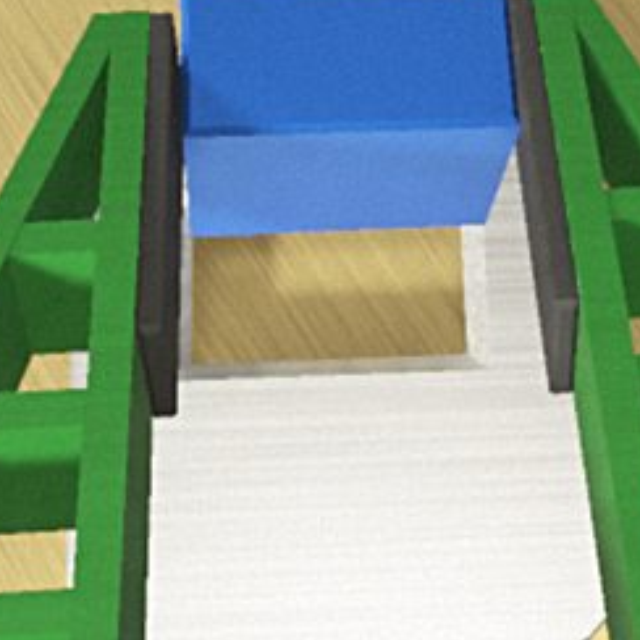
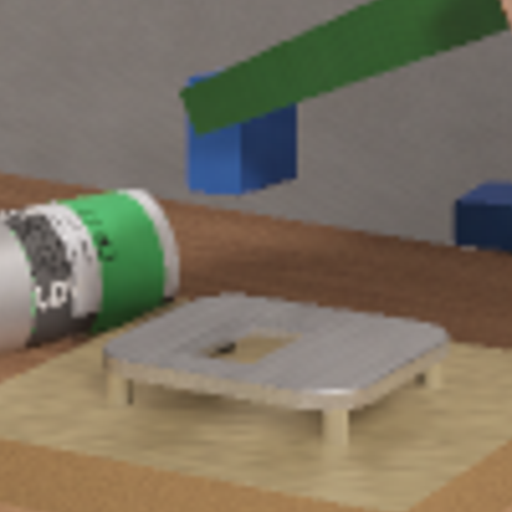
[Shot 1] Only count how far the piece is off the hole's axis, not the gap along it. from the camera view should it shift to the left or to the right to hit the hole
to the left

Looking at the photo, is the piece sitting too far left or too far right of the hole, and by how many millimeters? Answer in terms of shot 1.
Too far right, 1 mm

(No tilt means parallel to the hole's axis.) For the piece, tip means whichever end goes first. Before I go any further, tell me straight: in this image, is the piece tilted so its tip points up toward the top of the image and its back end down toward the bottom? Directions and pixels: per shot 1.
No

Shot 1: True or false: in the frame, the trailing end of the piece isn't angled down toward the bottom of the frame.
True

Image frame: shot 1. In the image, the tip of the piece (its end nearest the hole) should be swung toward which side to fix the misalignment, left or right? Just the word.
right

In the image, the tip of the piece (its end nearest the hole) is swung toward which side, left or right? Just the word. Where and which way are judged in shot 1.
left

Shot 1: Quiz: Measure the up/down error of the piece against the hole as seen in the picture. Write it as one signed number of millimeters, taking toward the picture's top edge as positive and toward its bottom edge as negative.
+2 mm
